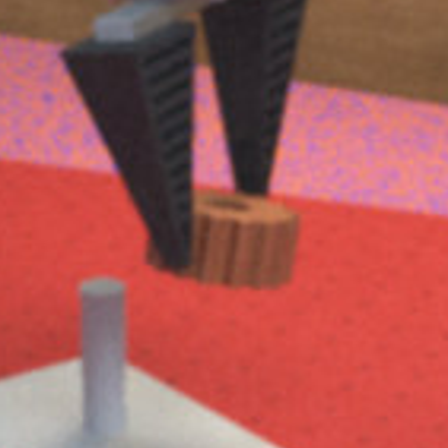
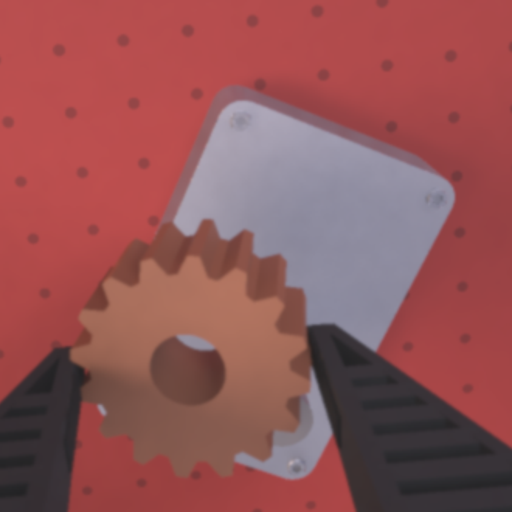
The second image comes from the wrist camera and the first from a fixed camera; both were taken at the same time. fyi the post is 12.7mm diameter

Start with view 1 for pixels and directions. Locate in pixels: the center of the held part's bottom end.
(217, 270)
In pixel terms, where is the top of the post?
(102, 286)
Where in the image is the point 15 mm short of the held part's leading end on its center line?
(225, 218)
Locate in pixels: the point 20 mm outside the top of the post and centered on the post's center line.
(101, 219)
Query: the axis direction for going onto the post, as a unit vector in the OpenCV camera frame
[0.04, 0.93, 0.38]
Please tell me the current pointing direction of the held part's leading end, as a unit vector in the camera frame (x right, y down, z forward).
[-0.12, 0.96, 0.26]
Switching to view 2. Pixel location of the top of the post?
(283, 421)
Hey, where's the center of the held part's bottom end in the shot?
(202, 319)
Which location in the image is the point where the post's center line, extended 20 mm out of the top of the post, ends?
(301, 491)
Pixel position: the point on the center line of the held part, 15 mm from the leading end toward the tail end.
(190, 358)
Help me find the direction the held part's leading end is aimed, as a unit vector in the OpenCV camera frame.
[0.17, -0.19, 0.97]
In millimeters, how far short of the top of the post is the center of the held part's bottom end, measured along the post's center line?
4.3 mm
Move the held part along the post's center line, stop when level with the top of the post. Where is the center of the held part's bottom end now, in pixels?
(201, 308)
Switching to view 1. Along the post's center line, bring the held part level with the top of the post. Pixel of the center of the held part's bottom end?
(216, 284)
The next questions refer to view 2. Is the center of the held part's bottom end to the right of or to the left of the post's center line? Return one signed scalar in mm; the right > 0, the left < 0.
-12.3
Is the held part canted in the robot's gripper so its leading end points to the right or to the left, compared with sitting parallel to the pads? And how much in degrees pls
right, 11°
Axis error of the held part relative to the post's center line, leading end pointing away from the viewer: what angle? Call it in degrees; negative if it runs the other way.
5
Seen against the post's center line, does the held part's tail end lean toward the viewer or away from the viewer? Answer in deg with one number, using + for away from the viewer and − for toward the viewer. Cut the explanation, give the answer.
-5
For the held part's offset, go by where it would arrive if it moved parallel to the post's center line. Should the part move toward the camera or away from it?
away
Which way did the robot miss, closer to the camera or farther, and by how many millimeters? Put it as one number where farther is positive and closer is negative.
-29.7 mm
